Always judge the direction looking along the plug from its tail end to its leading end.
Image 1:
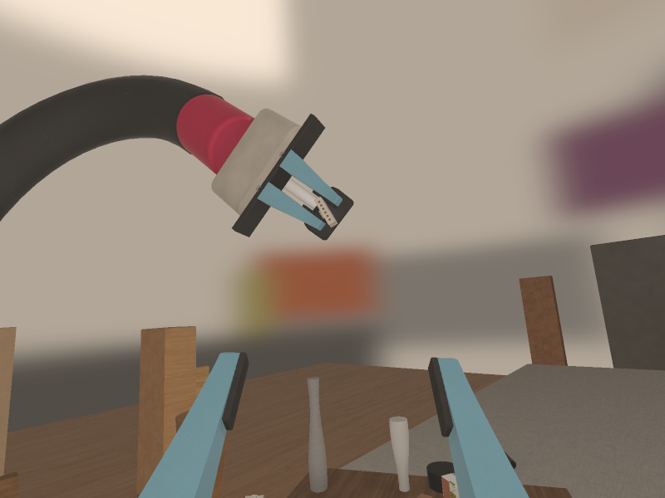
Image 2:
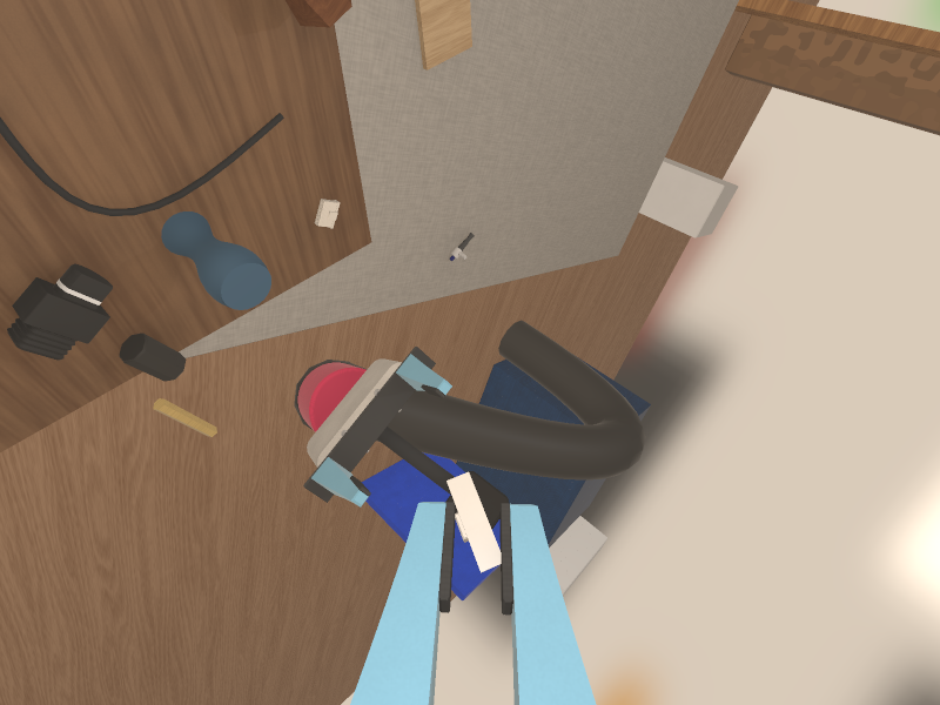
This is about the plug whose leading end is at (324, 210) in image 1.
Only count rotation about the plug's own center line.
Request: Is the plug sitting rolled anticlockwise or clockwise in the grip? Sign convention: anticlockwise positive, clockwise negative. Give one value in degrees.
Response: 23
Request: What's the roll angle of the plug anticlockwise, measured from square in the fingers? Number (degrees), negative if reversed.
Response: 23
